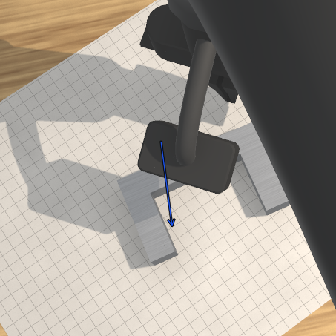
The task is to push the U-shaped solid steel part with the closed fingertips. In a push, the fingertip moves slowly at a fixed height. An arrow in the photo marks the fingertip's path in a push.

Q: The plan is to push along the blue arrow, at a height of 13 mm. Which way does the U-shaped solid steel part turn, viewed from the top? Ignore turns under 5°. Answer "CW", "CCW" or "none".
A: CCW
